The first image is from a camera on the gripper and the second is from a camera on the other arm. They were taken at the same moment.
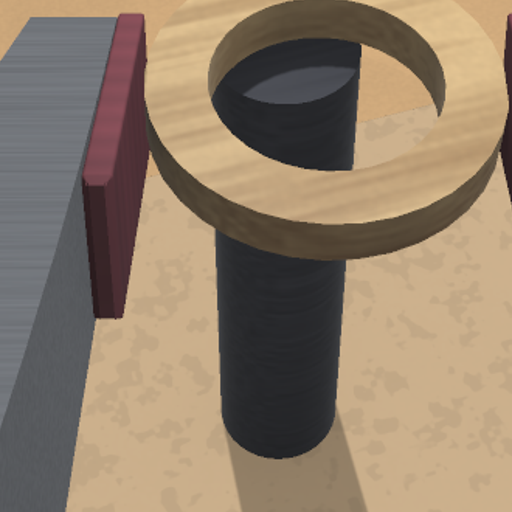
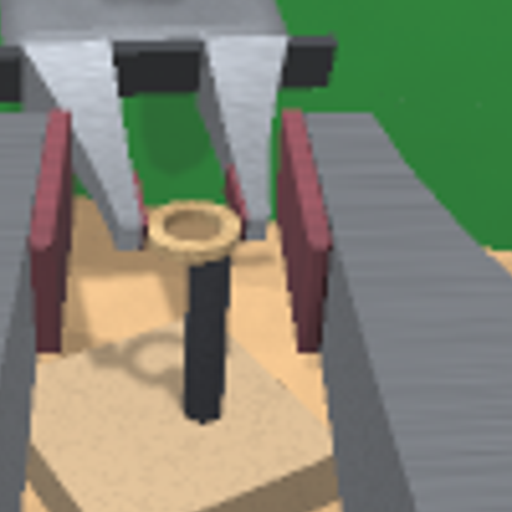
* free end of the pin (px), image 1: (284, 47)
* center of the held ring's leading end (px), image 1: (323, 119)
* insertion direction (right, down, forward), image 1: [-0.02, 0.69, 0.72]
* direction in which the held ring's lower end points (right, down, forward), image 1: [-0.04, 0.69, 0.72]
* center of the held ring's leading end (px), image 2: (192, 238)
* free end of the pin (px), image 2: (209, 258)
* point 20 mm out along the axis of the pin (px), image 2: (212, 197)
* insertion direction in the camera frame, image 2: [-0.01, 0.88, 0.47]
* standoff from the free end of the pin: 1.5 mm
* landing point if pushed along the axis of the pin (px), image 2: (192, 242)
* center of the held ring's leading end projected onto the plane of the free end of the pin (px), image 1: (323, 132)
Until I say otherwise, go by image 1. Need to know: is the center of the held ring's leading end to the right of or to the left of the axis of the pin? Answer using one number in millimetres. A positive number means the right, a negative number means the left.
+3.3
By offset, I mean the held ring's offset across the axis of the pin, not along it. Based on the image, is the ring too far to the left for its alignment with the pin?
No
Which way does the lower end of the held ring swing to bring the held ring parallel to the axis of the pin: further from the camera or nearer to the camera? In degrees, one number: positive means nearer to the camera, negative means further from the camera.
0
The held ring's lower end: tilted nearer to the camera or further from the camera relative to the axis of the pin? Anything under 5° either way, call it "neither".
neither
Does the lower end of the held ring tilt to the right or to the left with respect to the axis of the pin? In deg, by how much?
left, 1°
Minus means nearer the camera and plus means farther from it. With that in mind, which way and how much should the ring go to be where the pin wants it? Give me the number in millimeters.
+9.2 mm
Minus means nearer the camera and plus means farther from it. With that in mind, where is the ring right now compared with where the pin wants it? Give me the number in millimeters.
-9.2 mm
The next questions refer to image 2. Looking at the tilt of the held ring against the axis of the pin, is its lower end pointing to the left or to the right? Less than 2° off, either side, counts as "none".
none
